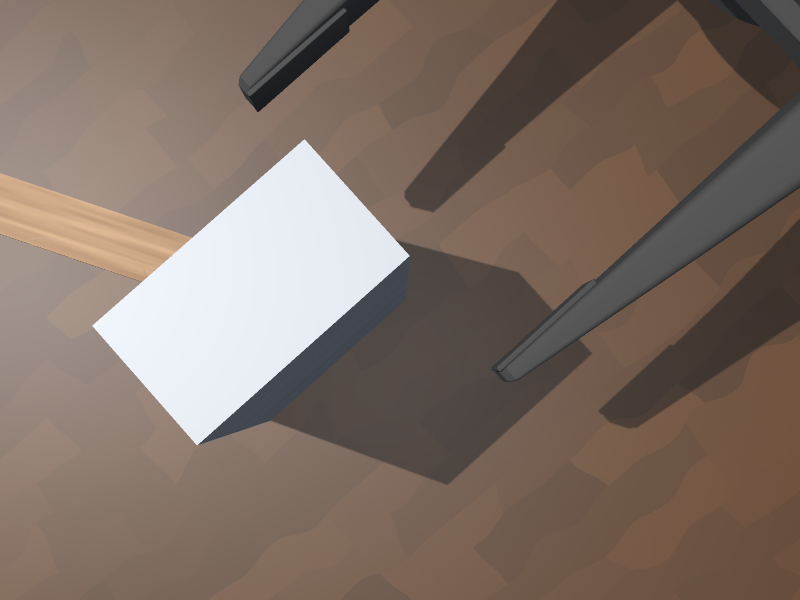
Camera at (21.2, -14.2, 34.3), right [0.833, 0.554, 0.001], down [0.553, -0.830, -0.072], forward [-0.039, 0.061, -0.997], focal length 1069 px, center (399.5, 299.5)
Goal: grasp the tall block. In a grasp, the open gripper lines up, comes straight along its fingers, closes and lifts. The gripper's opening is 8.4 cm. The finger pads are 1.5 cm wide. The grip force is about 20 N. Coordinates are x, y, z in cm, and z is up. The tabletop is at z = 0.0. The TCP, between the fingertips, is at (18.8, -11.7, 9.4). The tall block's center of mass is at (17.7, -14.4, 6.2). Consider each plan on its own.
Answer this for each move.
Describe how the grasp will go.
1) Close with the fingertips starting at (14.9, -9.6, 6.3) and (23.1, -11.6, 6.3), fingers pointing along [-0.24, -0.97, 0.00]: The fingers miss it, and close on air.
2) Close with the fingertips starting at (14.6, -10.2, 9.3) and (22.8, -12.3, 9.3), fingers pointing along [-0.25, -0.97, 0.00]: The fingers miss it, and close on air.
